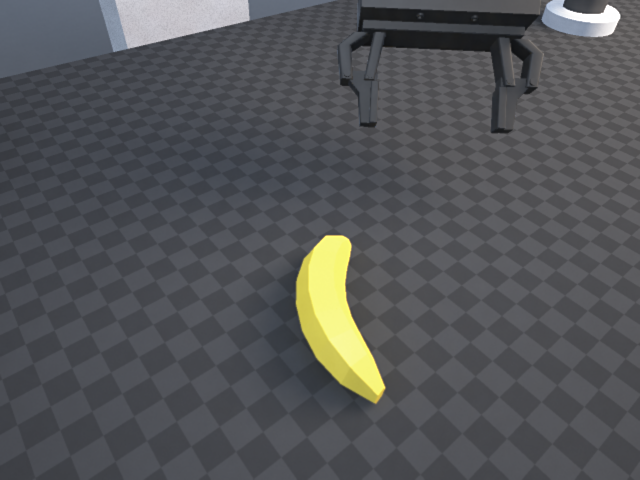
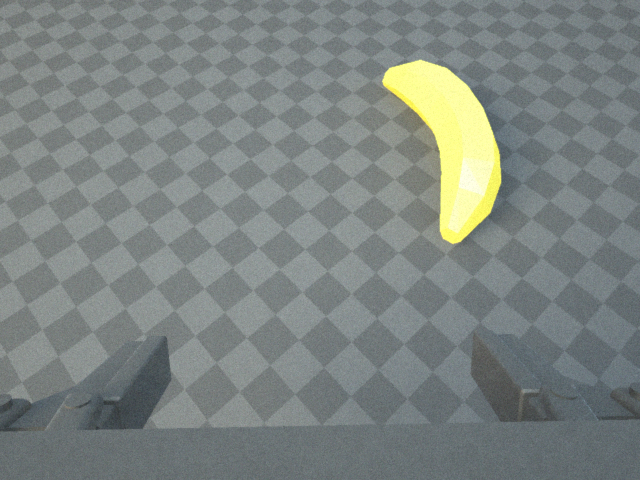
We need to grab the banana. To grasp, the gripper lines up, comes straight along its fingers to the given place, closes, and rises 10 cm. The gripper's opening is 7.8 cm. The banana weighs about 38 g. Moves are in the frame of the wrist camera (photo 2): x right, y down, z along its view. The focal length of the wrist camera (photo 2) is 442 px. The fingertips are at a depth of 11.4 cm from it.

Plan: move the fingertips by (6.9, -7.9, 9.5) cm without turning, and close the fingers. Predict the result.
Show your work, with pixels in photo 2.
Open fingertips: (384, 136) and (549, 134)
Their height above the table: 1.2 cm
Way in: clear.
The fingers overlap it by 2.1 cm from their tips.
Width at the pads: 2.6 cm
Once gripped, the pads press on it about 5° from head-on.
Weight: about 38 g
Center of mass: (451, 131)
The pads can hold that.
Answer: It's held firmly, and lifts cleanly.

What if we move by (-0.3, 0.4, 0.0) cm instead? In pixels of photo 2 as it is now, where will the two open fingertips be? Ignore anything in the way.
(156, 372) and (458, 367)

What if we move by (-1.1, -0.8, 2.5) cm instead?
(163, 310) and (410, 306)

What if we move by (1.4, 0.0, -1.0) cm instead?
(214, 369) and (544, 363)

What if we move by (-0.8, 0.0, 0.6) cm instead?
(148, 352) and (434, 346)
